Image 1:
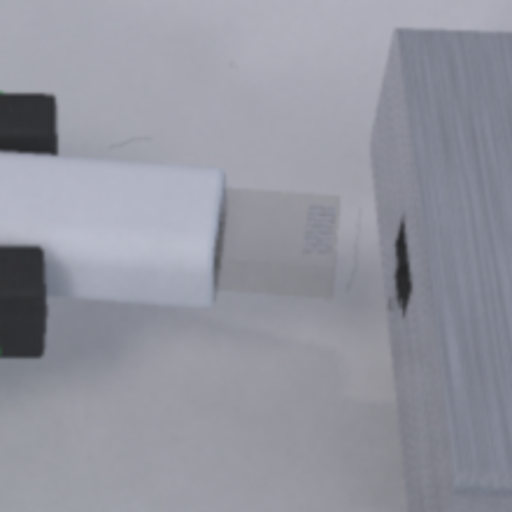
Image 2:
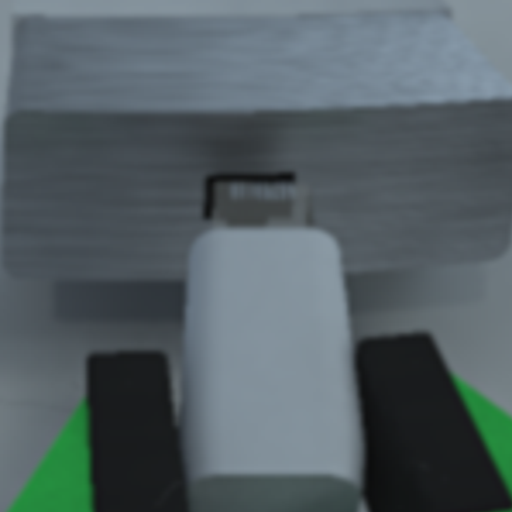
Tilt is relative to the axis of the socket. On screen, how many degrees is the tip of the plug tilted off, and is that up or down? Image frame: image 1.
3°, down
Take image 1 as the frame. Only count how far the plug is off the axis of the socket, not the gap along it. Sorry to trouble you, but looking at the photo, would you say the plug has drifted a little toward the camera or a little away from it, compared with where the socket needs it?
toward
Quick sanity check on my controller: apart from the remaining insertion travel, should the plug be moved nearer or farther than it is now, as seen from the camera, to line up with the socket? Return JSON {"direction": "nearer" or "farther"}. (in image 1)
{"direction": "farther"}
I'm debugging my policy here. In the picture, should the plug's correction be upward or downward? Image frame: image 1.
Downward
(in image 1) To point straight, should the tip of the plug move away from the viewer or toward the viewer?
away
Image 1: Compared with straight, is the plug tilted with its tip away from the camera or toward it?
It's tilted with its tip toward the camera.
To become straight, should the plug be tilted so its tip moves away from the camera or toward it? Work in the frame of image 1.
It should be tilted so its tip moves away from the camera.
